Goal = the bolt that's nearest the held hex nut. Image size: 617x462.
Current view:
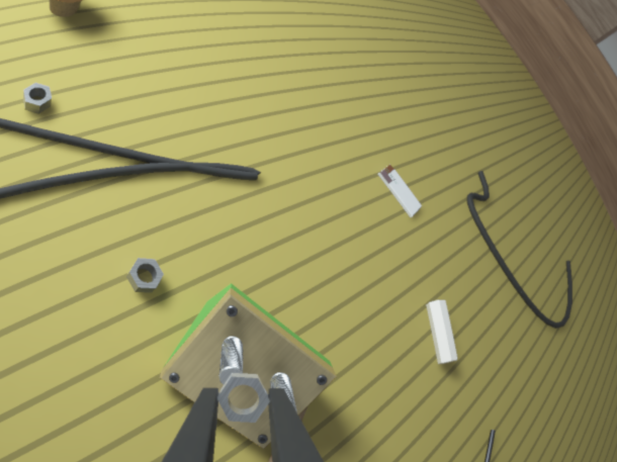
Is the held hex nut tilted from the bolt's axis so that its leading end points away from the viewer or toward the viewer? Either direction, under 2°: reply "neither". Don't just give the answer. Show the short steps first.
Leading end at [243, 394]
10 mm back along its center line: [243, 400]
If it were straight, that would be at [243, 409]
The difference has a component of 7.5 px toward the viewer
At about 2.47 px/mm, that's 7.5 / 2.47 = 3.0 mm
Its back end leans asin(3.0 / 10) = 17° that way, so its leading end points away from the viewer
=> away
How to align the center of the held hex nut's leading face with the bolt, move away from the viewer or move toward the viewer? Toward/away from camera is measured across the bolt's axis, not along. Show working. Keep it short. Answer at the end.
Leading end at [243, 394], bolt at [230, 377]
Gap along the axis ≈ 18.9 mm
Pushed straight on, it lands at [243, 371]
Its miss has a component of 6.1 px toward the viewer
Scale that way ≈ 2.19 px/mm
Offset = 6.1 / 2.19 = 2.8 mm
=> away
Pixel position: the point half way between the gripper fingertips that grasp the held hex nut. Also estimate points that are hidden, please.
[243, 394]
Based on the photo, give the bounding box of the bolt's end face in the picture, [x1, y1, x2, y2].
[219, 367, 242, 388]
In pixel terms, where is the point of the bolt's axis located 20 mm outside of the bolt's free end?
[229, 402]
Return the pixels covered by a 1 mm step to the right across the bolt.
2.5
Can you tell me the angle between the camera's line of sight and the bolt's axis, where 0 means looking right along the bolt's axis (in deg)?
27
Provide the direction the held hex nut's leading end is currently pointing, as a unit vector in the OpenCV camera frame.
[-0.02, 0.04, 1.00]
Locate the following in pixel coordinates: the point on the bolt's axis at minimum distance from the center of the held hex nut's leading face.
[229, 401]
